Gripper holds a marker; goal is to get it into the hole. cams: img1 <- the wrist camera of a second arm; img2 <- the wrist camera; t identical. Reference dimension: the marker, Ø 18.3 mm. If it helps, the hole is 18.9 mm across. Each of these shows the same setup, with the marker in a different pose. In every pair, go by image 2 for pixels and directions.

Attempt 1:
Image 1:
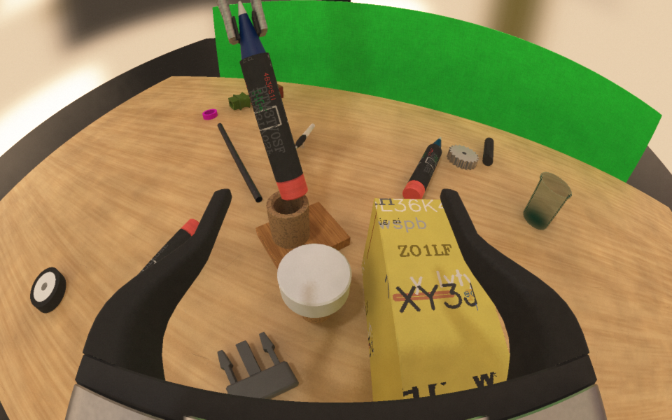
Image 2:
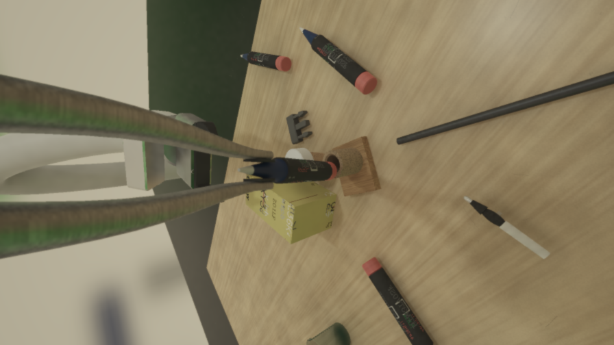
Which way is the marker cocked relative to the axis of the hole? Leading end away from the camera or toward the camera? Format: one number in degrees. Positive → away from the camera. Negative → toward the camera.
25

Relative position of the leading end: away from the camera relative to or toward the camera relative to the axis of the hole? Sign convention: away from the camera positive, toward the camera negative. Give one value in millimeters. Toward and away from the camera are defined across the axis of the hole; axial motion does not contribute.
0.9
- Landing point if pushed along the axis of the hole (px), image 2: [332, 170]
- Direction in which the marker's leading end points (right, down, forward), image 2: [0.45, 0.00, 0.89]

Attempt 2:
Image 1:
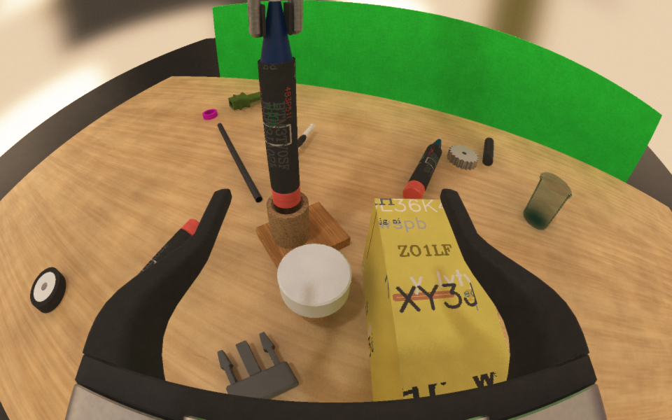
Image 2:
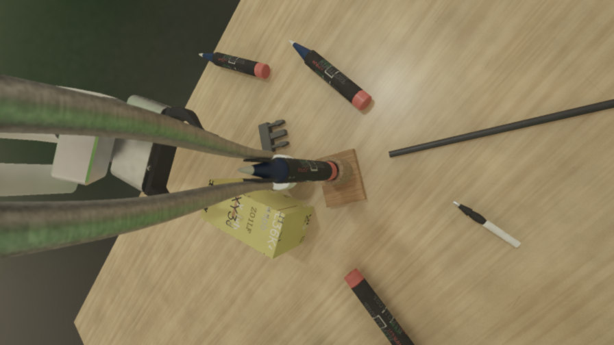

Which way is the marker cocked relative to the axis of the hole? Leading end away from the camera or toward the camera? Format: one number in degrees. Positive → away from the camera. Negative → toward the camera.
0

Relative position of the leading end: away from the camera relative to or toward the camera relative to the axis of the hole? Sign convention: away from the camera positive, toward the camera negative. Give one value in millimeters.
0.0
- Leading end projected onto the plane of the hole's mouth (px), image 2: [329, 171]
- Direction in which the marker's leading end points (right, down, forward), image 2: [0.45, 0.00, 0.89]

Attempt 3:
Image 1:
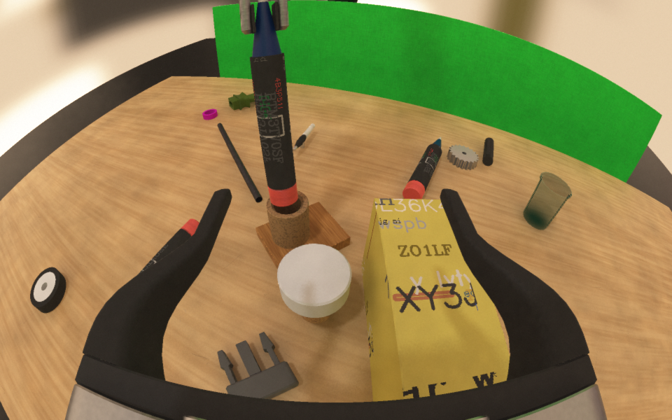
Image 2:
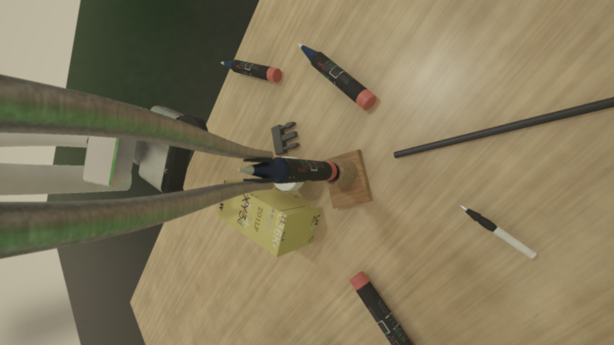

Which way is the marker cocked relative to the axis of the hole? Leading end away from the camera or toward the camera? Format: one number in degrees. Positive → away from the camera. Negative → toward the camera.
10

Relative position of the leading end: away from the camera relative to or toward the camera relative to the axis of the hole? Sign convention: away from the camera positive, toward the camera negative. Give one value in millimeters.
0.3
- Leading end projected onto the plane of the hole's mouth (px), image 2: [330, 171]
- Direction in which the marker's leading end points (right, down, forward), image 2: [0.45, 0.00, 0.89]
